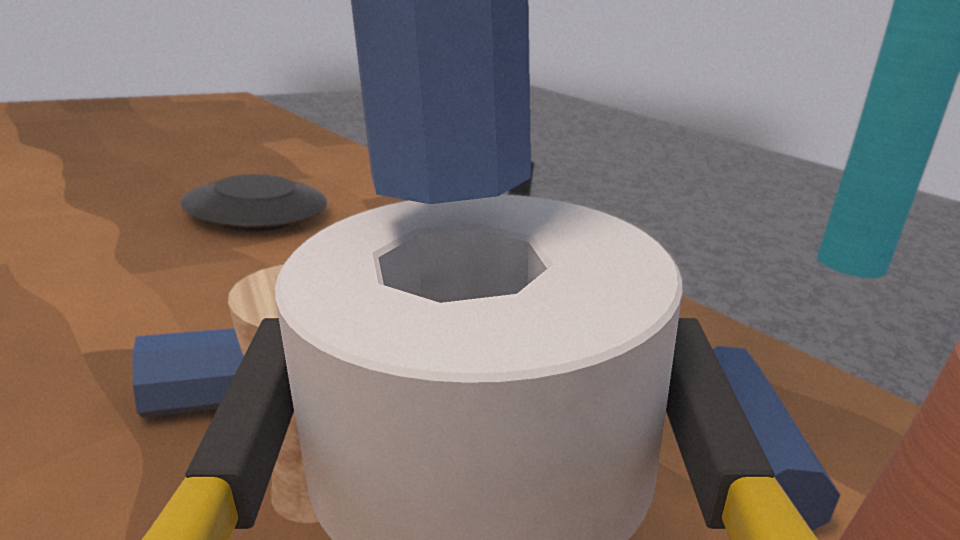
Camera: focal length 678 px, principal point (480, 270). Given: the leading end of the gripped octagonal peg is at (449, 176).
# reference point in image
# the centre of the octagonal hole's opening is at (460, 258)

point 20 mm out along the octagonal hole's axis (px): (458, 156)
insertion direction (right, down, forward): [0.01, 0.89, 0.45]
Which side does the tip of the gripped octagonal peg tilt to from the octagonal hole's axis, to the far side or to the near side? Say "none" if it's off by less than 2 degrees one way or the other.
none
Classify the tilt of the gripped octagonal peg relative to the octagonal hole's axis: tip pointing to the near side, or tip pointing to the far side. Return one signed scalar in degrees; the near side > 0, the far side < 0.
+1.5
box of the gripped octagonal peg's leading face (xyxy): [372, 155, 528, 203]
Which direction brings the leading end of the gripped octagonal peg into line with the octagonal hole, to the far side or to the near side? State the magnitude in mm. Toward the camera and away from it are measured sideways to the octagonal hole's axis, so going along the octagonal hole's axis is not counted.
13.0 mm to the near side
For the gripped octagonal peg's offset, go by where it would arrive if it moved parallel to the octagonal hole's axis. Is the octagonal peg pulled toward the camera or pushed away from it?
pushed
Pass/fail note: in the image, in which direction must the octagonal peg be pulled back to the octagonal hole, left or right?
Right
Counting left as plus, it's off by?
1.7 mm
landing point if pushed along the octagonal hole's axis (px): (451, 231)
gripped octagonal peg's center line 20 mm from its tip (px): (442, 73)
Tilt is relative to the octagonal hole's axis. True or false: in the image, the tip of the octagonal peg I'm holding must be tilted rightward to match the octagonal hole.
False
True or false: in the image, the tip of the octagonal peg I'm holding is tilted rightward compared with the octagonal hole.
True
